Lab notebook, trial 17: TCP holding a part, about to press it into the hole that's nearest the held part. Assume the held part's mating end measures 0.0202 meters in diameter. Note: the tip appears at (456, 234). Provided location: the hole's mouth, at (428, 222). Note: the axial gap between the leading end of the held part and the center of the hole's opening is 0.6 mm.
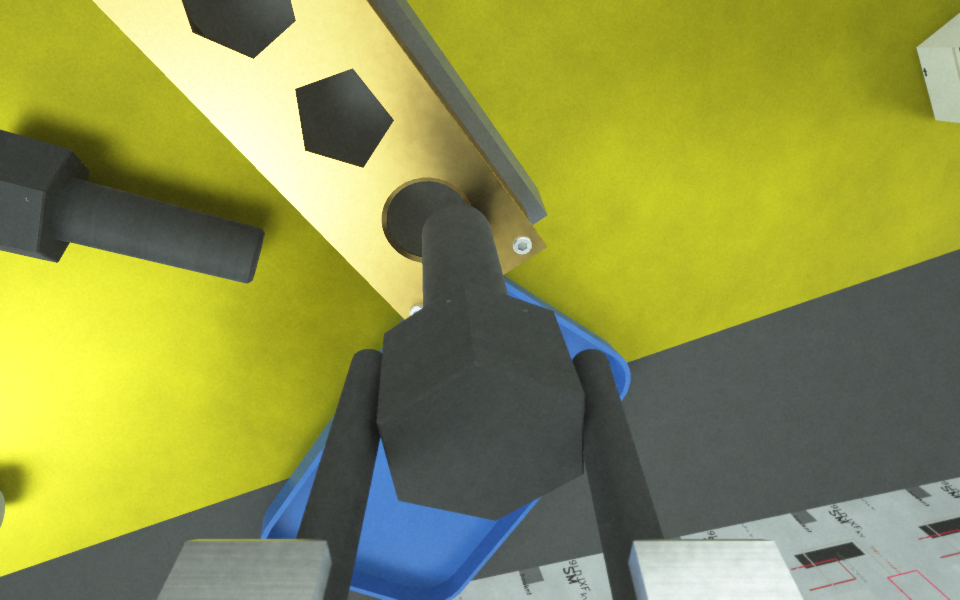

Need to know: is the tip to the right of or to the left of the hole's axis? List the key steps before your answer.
Tip at (456, 234), hole at (428, 222)
Gap along the axis ≈ 0.6 mm
Pushed straight in, it lands at (456, 233)
Its miss has a component of 28.2 px right
Scale that way ≈ 3.45 px/mm
Offset = 28.2 / 3.45 = 8.2 mm
=> Right
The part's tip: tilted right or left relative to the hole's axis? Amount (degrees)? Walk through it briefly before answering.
Tip at (456, 234)
50 mm back along its center line: (470, 334)
If it were straight, that would be at (459, 334)
The difference has a component of 11.1 px right
At about 4.62 px/mm, that's 11.1 / 4.62 = 2.4 mm
Its rear end leans asin(2.4 / 50) = 3° that way, so its tip points left
=> Left, 3°
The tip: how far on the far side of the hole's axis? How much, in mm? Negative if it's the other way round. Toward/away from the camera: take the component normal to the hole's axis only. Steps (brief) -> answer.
Tip at (456, 234), hole at (428, 222)
Gap along the axis ≈ 0.6 mm
Pushed straight in, it lands at (456, 233)
Its miss has a component of 10.2 px to the far side
Scale that way ≈ 3.15 px/mm
Offset = 10.2 / 3.15 = 3.2 mm
=> 3.2
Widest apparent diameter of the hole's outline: 84 px
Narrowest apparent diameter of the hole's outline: 76 px
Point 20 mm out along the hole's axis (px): (426, 254)
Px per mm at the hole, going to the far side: 3.2
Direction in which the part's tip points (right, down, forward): [-0.10, -0.53, 0.84]
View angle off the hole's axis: 24°
